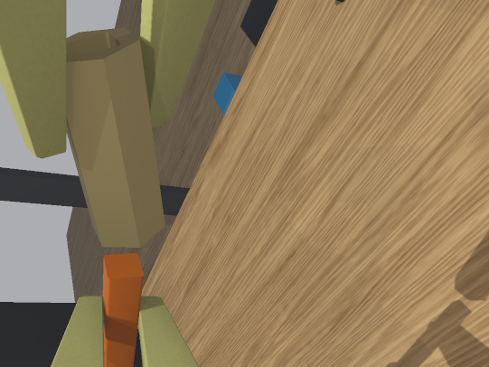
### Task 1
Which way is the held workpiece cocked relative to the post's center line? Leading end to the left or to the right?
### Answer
Right
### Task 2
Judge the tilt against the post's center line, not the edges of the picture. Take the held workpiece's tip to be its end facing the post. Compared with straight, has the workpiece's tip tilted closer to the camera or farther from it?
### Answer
Farther from the camera.
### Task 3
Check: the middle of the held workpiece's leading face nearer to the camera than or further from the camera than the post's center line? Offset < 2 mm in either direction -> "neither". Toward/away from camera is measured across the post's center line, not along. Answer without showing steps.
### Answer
Further
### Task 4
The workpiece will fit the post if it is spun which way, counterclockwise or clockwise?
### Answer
clockwise
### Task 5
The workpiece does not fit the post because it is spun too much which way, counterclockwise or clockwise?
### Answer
counterclockwise
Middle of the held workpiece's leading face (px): (128, 226)
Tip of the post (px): (123, 265)
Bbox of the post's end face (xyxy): [103, 253, 144, 279]
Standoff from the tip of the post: 9.8 mm
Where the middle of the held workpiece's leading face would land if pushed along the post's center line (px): (126, 255)
